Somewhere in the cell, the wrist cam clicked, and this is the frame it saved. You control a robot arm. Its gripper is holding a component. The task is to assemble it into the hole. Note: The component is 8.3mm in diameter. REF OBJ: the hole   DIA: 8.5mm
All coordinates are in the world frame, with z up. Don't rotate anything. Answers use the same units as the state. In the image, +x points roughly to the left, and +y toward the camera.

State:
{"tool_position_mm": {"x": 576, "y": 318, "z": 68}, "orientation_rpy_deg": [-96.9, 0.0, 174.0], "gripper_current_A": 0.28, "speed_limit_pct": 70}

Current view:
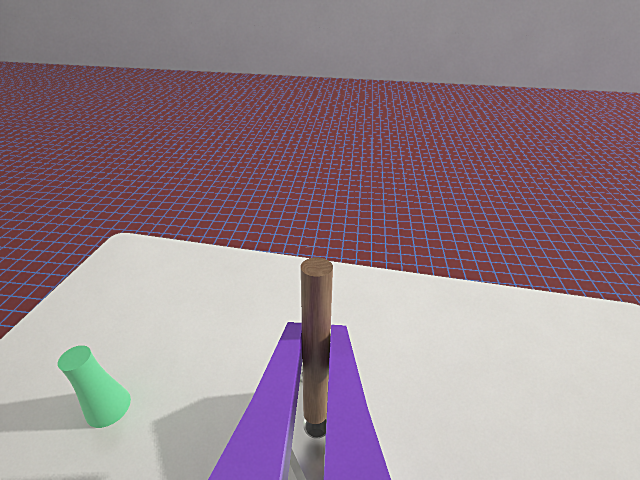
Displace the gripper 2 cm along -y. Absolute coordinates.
{"x": 576, "y": 298, "z": 68}

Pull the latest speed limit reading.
70%
